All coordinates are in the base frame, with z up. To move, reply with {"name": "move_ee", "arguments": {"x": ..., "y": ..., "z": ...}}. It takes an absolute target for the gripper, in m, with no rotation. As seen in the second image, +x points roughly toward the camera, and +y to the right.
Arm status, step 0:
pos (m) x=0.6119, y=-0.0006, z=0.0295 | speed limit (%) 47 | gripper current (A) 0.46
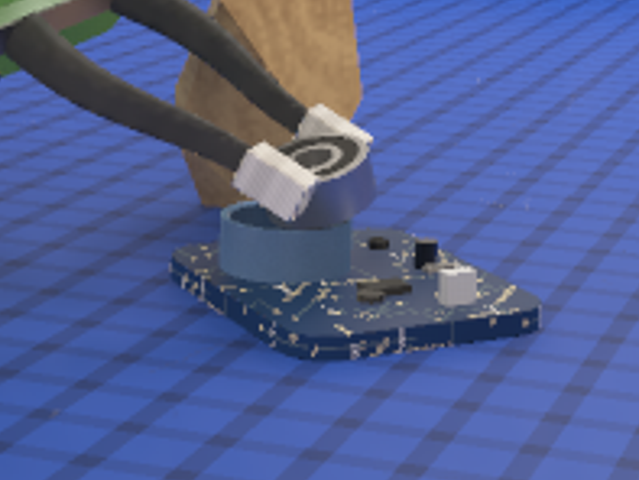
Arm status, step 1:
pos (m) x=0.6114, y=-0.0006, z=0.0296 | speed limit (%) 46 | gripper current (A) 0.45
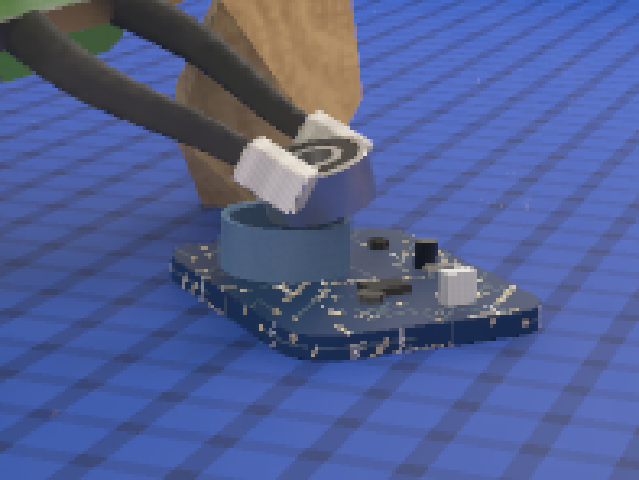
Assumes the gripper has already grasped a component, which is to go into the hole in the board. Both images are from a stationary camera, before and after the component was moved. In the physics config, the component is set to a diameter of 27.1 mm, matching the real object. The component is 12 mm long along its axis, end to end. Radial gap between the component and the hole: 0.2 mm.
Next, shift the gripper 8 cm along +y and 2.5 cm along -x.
{"name": "move_ee", "arguments": {"x": 0.5864, "y": 0.0794, "z": 0.0296}}
